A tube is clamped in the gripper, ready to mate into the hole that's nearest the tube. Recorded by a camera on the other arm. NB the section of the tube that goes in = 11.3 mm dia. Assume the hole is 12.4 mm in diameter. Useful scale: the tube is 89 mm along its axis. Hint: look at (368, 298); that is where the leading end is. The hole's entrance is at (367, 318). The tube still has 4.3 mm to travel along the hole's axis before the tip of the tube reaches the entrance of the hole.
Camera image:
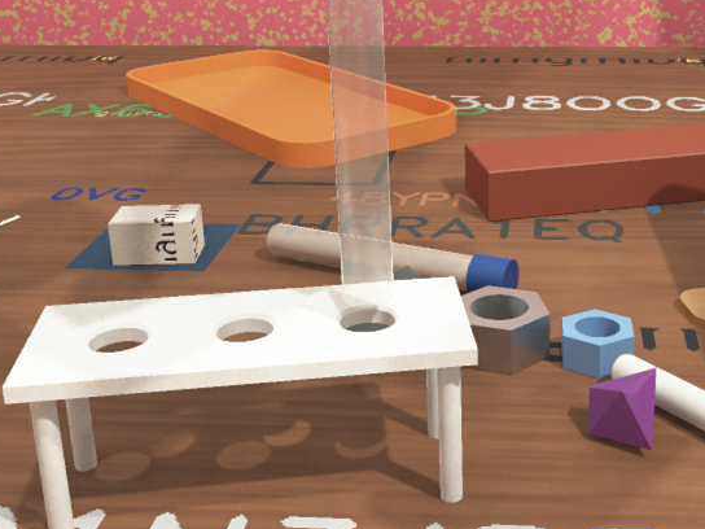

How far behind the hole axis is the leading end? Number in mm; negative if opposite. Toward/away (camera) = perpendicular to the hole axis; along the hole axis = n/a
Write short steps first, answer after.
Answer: Leading end at (368, 298), hole at (367, 318)
Gap along the axis ≈ 4.3 mm
Pushed straight in, it lands at (369, 316)
Its miss has a component of 1.9 px away from the viewer
Scale that way ≈ 1.98 px/mm
Offset = 1.9 / 1.98 = 1.0 mm
=> 1.0

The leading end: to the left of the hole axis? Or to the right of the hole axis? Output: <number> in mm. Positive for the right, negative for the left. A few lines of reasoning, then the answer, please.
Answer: Leading end at (368, 298), hole at (367, 318)
Gap along the axis ≈ 4.3 mm
Pushed straight in, it lands at (369, 316)
Its miss has a component of 2.1 px to the right
Scale that way ≈ 4.51 px/mm
Offset = 2.1 / 4.51 = 0.5 mm
=> 0.5
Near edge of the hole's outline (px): (367, 330)
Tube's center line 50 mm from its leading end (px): (358, 78)
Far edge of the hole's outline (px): (366, 306)
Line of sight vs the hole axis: 64 degrees
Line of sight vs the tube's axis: 66 degrees
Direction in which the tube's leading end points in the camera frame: [0.01, 0.95, 0.30]
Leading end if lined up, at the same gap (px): (366, 300)
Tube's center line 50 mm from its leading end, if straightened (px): (358, 78)
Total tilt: 0 degrees
